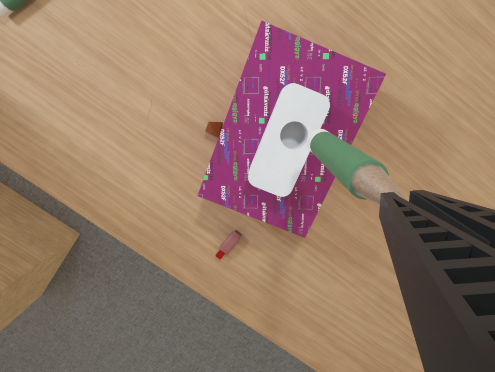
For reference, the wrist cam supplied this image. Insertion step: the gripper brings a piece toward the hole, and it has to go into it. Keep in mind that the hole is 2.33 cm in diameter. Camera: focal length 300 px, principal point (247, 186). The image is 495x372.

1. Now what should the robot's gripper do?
Tilt the piece's back end 4 deg left and 4 deg toward the top of the picture, pivoting on its leading end. Move the piece 13 mm left. Then push it straight in.

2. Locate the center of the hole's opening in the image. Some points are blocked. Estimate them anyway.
(294, 135)

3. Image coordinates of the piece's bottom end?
(318, 141)

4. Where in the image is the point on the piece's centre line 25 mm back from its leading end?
(328, 148)

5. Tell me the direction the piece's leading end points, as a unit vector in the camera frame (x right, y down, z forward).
[-0.01, -0.33, 0.94]

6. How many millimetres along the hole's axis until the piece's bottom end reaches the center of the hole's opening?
Hard to tell from nearly end-on: roughly 35 to 61 mm. A look from the side would help.

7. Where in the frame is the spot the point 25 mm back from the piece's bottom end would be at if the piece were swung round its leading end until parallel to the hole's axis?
(325, 146)

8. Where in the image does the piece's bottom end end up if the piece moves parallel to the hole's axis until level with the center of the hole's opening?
(310, 135)
